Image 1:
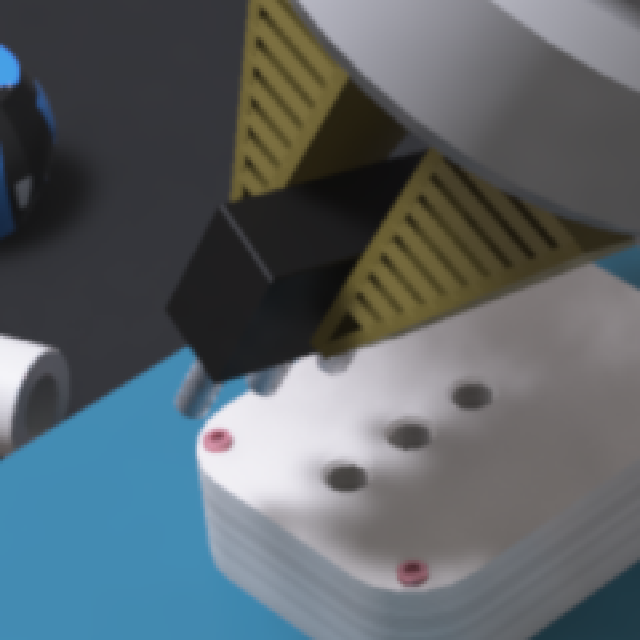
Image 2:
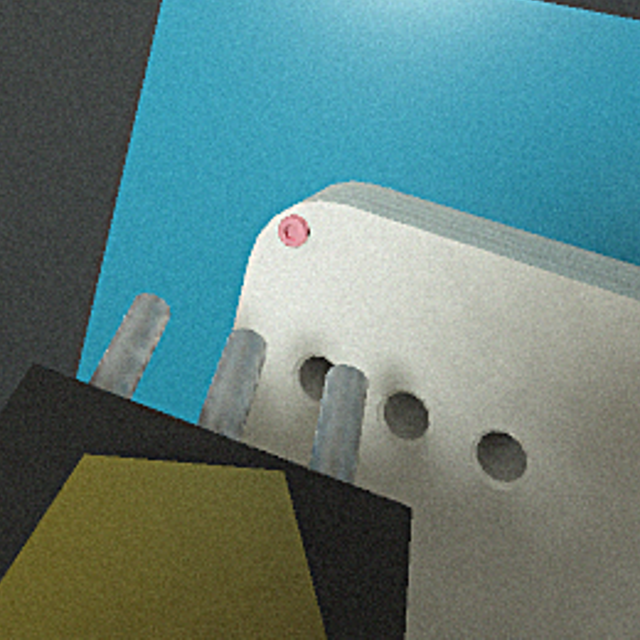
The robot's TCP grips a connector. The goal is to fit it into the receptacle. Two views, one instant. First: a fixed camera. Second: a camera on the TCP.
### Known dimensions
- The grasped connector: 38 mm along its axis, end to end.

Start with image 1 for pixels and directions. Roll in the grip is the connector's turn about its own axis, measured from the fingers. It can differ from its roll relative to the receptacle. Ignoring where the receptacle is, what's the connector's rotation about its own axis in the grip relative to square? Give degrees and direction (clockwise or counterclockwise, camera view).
7° clockwise

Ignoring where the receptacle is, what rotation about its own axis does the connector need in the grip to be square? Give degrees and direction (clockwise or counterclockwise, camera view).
7° counterclockwise

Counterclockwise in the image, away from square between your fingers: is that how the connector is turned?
No

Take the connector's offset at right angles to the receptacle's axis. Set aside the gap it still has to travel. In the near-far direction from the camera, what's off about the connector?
It's too near the camera.

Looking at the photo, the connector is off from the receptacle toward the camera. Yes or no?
Yes

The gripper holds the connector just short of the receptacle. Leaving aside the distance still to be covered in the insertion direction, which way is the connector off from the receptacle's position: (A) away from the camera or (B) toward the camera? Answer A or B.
B

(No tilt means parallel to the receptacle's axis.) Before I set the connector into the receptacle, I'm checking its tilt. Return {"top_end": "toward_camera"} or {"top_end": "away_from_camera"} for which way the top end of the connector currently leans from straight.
{"top_end": "toward_camera"}

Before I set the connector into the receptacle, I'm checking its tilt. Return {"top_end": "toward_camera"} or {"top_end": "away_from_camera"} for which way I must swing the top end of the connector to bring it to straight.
{"top_end": "away_from_camera"}

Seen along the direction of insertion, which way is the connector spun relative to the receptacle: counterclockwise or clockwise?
It's spun clockwise.

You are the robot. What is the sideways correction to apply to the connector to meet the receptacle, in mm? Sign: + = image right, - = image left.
+19.6 mm

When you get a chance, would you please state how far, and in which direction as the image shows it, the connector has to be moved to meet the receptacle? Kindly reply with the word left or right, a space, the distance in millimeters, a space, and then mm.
right 19.6 mm

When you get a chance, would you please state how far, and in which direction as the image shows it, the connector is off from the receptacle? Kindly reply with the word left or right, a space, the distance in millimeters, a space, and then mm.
left 19.6 mm

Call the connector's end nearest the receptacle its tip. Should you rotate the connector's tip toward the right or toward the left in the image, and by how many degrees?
Toward the right, 24°

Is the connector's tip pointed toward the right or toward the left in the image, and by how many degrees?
Toward the left, 24°

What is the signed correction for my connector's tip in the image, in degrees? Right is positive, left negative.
24°
